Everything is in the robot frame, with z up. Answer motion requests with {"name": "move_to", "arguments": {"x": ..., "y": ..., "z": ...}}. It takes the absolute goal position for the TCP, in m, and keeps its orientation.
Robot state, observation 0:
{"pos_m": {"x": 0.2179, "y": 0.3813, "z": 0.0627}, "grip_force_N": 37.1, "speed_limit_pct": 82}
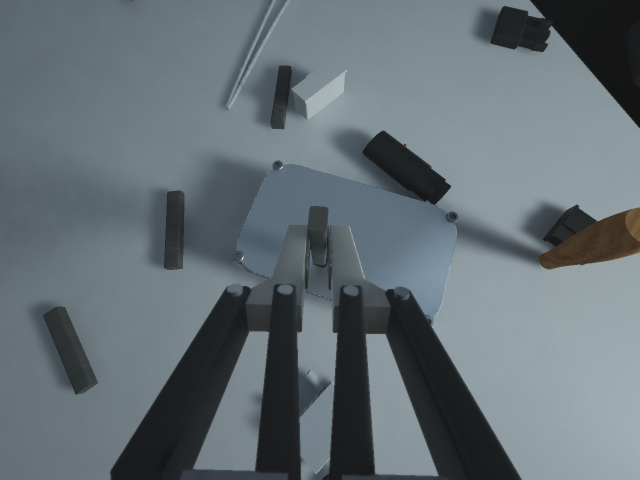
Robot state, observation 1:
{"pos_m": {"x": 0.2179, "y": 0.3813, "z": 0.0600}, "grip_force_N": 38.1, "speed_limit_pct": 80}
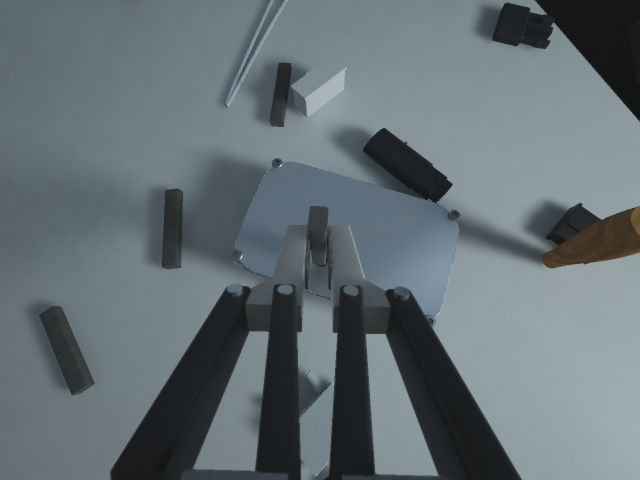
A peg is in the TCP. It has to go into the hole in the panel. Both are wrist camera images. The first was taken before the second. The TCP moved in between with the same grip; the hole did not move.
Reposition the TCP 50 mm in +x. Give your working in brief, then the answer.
Now at {"x": 0.2179, "y": 0.3813, "z": 0.0600}
Move by {"x": 0.0500, "y": 0.0000, "z": 0.0000}
x: 0.2179 + 0.0500 = 0.2679
y: 0.3813 + 0.0000 = 0.3813
z: 0.0600 + 0.0000 = 0.0600
=> {"name": "move_to", "arguments": {"x": 0.2679, "y": 0.3813, "z": 0.0600}}
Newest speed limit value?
80%
